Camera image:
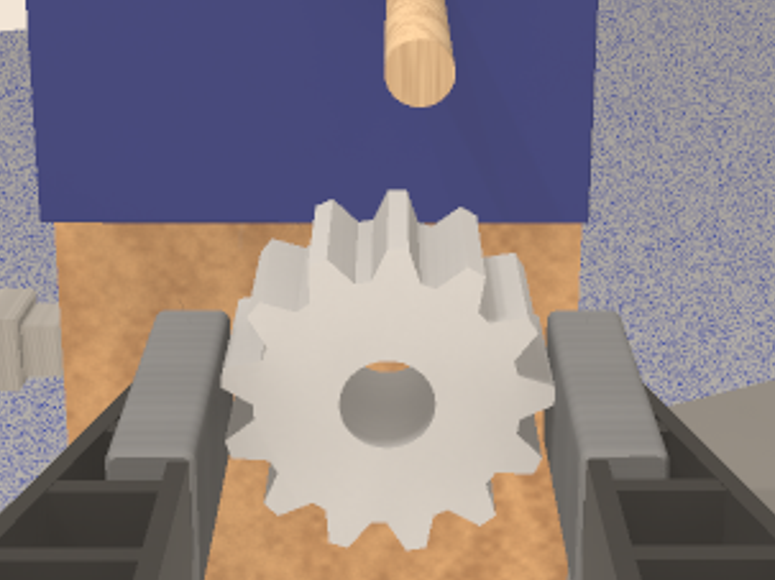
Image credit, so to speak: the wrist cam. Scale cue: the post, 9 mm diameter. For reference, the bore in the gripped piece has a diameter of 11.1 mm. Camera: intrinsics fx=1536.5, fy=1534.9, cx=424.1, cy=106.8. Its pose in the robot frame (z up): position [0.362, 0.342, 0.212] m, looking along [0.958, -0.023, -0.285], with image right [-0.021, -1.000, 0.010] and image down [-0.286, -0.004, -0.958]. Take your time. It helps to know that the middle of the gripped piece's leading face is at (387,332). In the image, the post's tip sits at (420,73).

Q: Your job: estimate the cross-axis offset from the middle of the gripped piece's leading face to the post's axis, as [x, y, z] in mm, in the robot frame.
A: [0.0, -4.0, 31.8]
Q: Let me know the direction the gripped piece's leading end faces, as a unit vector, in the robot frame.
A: [1.00, 0.00, 0.00]
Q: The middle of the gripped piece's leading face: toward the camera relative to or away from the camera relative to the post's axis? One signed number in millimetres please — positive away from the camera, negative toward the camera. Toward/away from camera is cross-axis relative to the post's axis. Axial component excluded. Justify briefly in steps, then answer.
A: Leading end at (387,332), post at (420,73)
Gap along the axis ≈ 9.0 mm
Pushed straight on, it lands at (387,303)
Its miss has a component of 229.5 px away from the camera
Scale that way ≈ 7.25 px/mm
Offset = 229.5 / 7.25 = 31.7 mm
=> 31.7
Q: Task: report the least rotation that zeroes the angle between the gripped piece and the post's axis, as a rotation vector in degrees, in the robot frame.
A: [0, 0, 0]
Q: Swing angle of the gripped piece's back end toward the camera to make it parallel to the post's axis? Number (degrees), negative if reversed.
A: 0
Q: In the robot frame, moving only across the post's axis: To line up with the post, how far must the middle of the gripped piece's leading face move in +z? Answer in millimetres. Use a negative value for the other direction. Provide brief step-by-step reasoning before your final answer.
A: Move right ≈ 4.8 mm, along [0.00, -1.00, 0.03]
Move away from the camera ≈ -31.6 mm, along [0.00, -0.03, -1.00]
z: 4.8 × 0.03 + -31.6 × -1.0 = 31.7 mm
=> 31.7
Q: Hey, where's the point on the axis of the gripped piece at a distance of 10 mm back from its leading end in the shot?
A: (387,367)
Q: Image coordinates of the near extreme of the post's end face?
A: (419,39)
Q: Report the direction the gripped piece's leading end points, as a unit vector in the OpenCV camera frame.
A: [-0.02, -0.29, 0.96]
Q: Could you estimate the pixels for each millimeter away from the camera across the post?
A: 7.6
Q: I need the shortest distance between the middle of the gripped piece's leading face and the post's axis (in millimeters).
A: 32.0 mm
